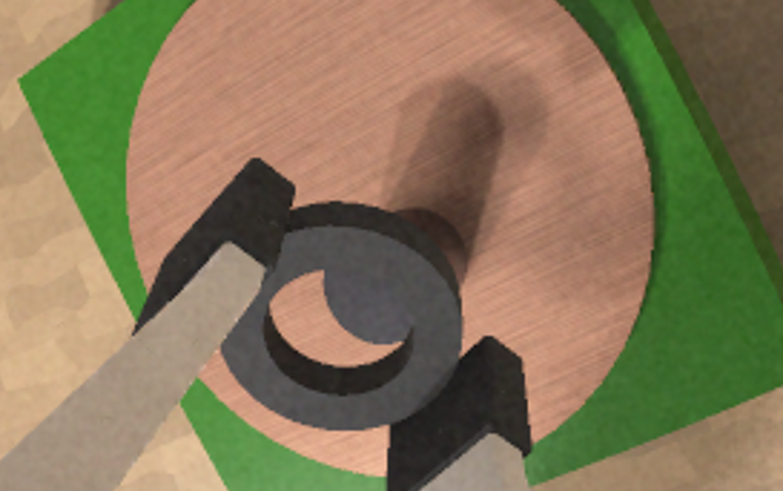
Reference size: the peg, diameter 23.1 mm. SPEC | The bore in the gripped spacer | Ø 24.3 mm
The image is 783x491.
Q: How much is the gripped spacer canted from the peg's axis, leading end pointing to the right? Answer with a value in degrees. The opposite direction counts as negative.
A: -17
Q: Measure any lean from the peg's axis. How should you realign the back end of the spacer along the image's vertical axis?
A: Tilt it up
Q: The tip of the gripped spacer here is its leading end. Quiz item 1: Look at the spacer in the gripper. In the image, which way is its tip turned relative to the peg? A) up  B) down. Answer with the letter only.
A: A
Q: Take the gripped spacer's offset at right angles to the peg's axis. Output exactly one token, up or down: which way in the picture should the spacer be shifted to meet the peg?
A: down
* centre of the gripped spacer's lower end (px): (342, 306)
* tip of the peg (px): (376, 289)
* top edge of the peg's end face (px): (376, 232)
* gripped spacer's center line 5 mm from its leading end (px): (340, 323)
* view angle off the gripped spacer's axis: 33 degrees
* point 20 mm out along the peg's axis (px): (337, 318)
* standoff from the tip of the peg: 33.7 mm
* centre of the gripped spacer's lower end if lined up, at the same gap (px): (305, 341)
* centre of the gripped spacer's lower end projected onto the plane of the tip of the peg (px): (409, 258)
